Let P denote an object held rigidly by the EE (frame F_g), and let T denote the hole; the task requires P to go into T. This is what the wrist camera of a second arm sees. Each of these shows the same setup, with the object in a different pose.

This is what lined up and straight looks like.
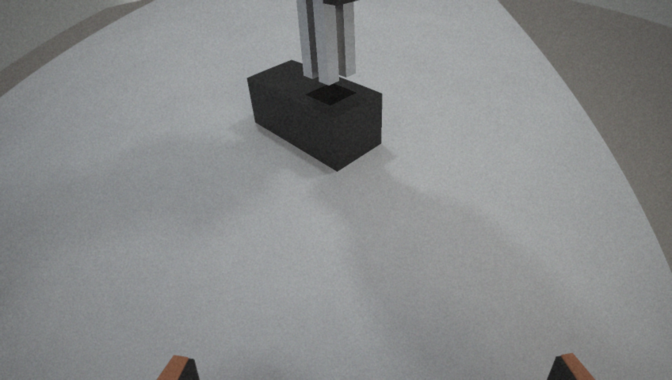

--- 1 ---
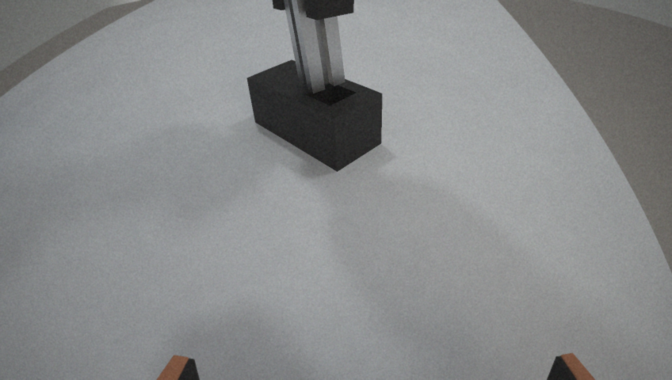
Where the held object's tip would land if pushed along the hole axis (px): (322, 87)
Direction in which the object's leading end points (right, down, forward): [0.12, 0.70, 0.71]

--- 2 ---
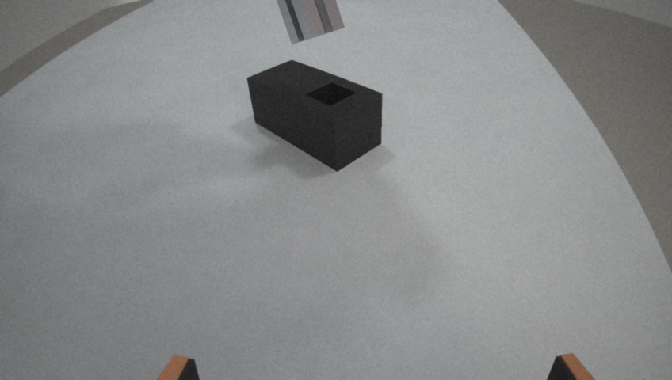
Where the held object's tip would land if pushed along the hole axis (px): (322, 97)
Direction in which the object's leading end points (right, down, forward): [0.30, 0.87, 0.40]

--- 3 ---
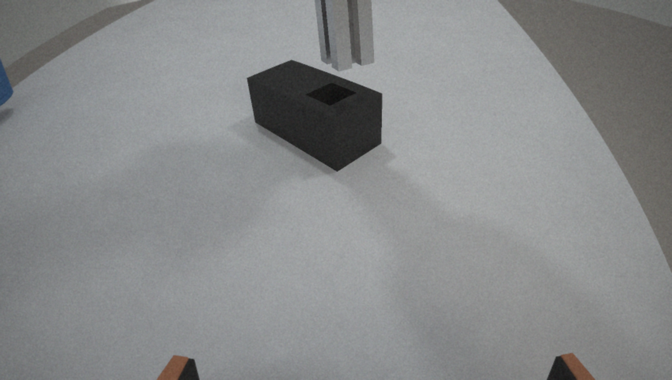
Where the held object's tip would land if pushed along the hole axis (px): (348, 99)
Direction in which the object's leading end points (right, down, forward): [0.08, 0.77, 0.63]

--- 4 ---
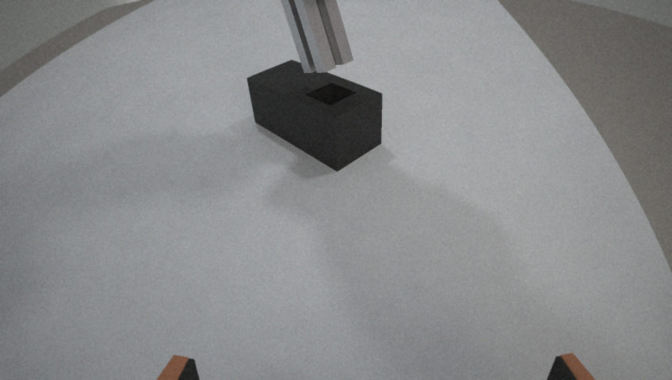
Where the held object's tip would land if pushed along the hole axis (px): (330, 90)
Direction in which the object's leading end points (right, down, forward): [0.27, 0.84, 0.47]
